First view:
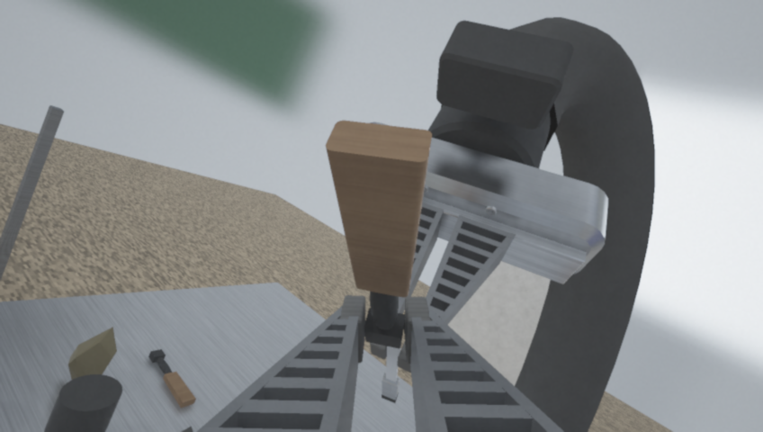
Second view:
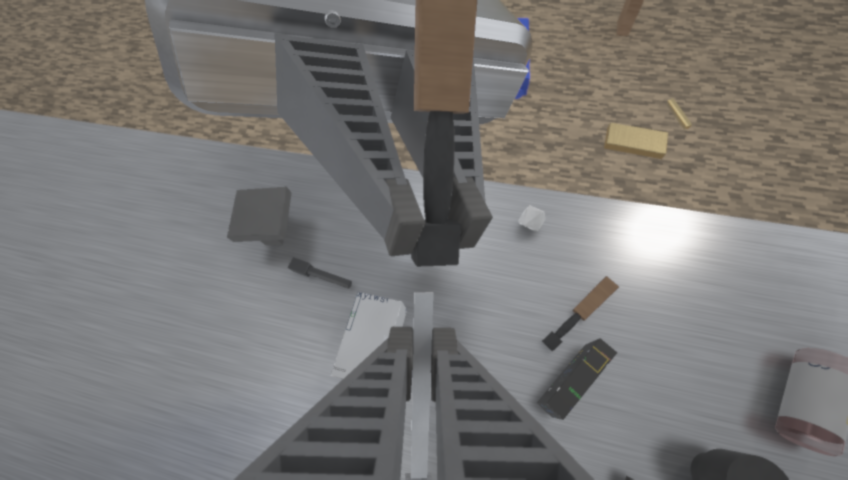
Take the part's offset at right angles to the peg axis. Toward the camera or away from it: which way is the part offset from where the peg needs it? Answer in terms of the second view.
Away

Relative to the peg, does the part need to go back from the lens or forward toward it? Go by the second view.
Forward toward the lens, 3 mm.

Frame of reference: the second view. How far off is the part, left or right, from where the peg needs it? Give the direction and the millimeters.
3 mm right

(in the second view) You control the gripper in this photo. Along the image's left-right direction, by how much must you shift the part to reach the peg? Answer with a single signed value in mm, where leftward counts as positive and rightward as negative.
+3 mm

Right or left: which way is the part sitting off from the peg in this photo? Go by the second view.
right
